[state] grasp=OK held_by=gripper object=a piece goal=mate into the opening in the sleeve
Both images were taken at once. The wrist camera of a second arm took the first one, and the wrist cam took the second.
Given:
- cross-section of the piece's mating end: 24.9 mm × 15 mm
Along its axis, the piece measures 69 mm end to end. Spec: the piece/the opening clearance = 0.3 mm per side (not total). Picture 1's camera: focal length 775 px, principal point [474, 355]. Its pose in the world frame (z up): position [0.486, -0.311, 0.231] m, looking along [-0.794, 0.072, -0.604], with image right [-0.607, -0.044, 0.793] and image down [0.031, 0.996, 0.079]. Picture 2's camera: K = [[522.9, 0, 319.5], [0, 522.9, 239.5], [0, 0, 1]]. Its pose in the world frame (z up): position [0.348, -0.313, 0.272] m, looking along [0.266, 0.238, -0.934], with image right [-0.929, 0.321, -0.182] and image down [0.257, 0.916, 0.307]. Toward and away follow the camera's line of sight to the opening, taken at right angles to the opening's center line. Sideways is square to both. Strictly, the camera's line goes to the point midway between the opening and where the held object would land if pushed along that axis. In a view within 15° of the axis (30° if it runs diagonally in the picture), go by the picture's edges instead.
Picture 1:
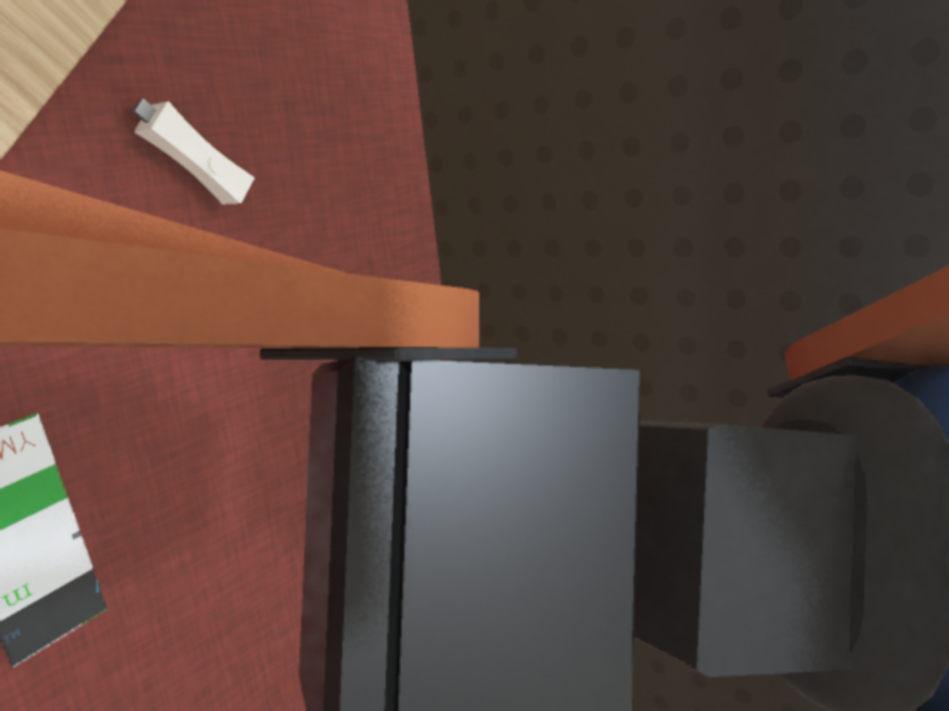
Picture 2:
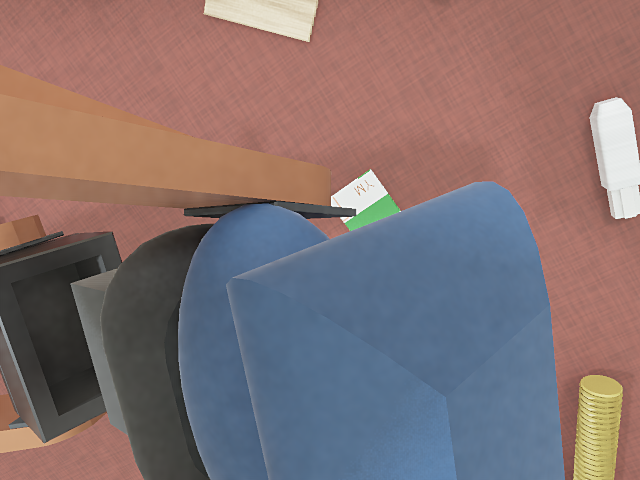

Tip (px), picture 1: [661, 536]
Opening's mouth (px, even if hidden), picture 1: [580, 537]
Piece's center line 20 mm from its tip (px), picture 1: [807, 539]
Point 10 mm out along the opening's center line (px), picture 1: [670, 535]
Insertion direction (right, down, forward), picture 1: [-0.95, -0.05, -0.29]
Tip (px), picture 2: [130, 336]
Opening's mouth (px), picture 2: [80, 333]
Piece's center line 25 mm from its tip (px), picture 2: [210, 364]
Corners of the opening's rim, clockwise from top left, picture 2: [10, 283], [100, 254], [140, 376], [58, 416]
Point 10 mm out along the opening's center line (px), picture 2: [98, 340]
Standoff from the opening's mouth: 11.8 mm
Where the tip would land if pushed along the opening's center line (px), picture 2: [106, 328]
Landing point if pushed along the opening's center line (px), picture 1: [560, 538]
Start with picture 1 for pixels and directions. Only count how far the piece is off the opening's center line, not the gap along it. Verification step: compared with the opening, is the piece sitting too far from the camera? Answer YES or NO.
YES
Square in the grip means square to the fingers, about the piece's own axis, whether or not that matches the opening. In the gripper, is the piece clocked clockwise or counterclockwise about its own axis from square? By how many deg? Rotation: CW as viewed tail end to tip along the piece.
16 degrees counterclockwise
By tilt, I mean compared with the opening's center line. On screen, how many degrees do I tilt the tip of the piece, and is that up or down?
2°, down
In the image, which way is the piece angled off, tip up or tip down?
Tip up
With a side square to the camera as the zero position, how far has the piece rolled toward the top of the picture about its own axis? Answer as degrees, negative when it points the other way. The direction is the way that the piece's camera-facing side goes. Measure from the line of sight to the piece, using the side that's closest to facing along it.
-8
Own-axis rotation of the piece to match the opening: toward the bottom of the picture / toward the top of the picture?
Down
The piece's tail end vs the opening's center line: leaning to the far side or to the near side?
Far side
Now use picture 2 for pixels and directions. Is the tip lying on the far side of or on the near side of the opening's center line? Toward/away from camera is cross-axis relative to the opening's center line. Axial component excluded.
Far side
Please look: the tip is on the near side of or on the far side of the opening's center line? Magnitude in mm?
4.1 mm to the far side
